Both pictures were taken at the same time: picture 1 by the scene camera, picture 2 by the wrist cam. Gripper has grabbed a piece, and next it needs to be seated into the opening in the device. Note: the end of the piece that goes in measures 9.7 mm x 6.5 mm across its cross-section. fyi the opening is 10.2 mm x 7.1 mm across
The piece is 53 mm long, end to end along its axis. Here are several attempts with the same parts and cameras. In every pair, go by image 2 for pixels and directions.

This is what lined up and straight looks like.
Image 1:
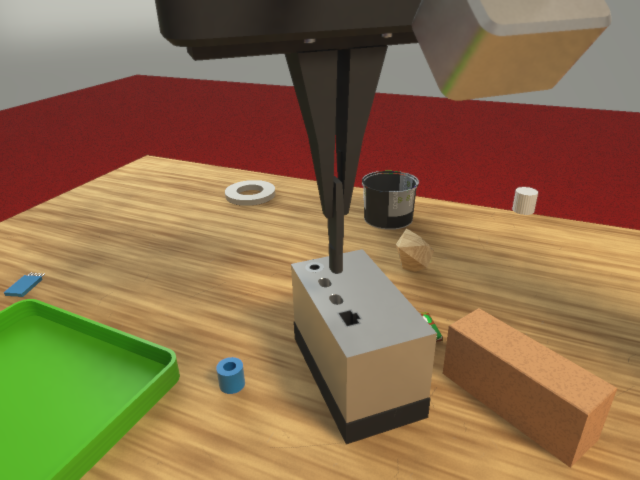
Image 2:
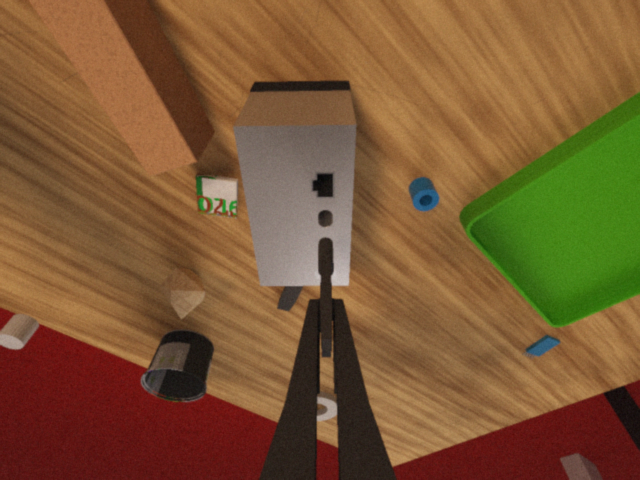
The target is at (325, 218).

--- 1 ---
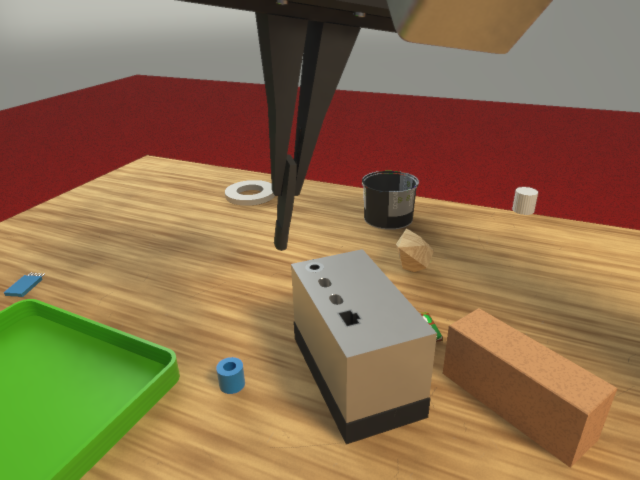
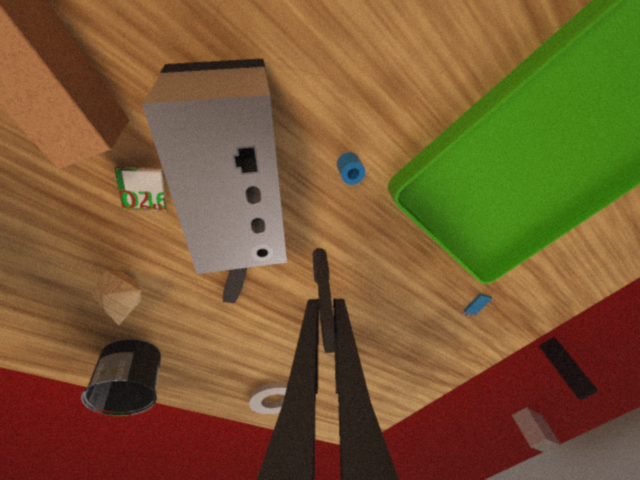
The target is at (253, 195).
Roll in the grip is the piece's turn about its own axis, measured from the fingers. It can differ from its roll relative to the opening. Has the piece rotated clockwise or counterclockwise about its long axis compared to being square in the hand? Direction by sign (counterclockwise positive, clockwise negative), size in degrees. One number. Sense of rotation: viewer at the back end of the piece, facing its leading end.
1
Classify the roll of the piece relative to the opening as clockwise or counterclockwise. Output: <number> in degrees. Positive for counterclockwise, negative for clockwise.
0
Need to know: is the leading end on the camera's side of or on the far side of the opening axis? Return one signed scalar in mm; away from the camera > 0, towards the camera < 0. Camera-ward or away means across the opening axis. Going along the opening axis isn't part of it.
16.9
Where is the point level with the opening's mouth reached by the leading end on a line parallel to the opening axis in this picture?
(308, 215)

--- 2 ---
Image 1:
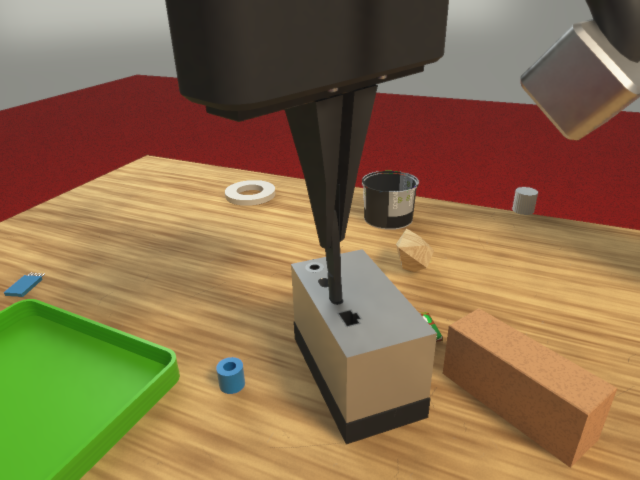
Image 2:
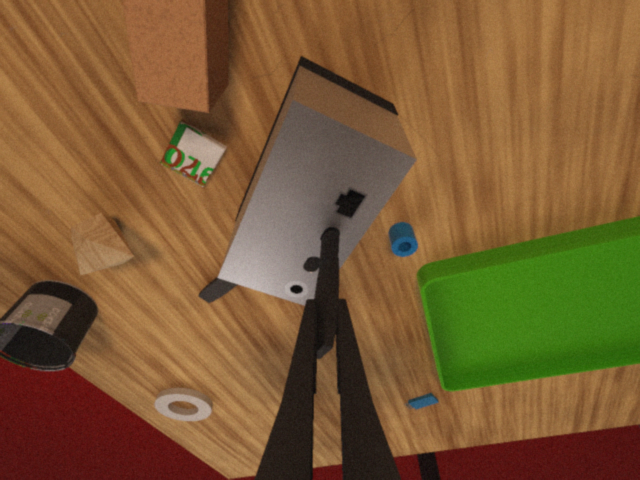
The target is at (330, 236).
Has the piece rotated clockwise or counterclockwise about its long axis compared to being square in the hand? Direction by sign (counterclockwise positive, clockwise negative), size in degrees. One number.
-26
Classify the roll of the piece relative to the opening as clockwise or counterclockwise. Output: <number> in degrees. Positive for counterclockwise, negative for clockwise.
0
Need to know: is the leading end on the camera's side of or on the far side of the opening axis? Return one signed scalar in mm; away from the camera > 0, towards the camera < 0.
0.1
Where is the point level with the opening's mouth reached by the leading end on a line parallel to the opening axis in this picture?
(330, 236)
